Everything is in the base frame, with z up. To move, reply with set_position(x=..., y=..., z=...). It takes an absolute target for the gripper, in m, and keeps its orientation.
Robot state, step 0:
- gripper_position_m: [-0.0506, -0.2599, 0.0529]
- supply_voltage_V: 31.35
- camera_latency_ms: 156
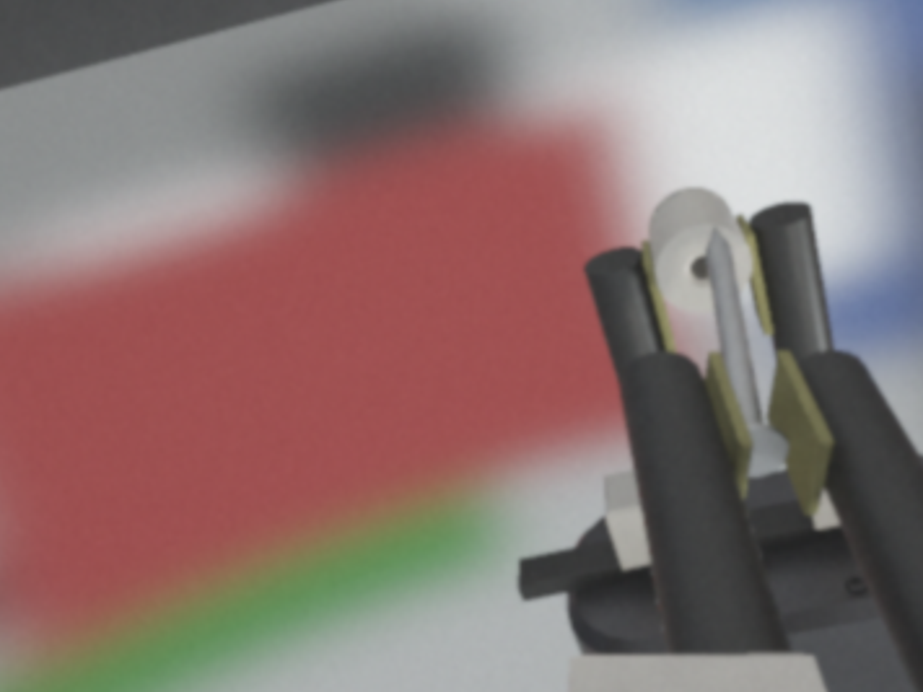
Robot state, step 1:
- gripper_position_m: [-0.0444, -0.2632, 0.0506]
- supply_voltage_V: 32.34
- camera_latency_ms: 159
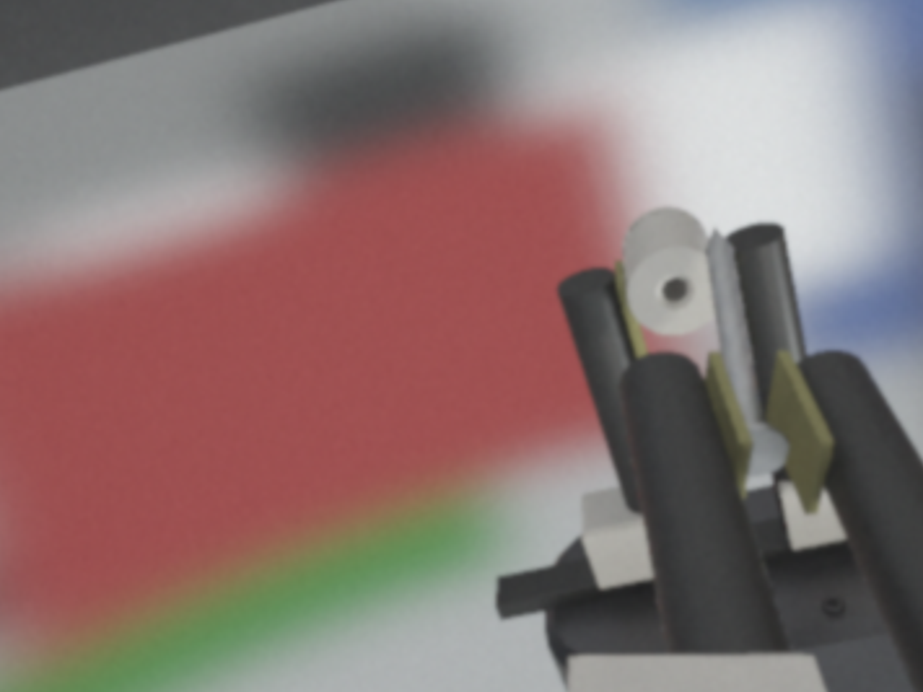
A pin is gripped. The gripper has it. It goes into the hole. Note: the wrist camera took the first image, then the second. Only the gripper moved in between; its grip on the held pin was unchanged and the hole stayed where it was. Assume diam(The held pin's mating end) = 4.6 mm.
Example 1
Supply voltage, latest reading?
32.34 V
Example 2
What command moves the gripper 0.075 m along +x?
set_position(x=0.0306, y=-0.2632, z=0.0506)
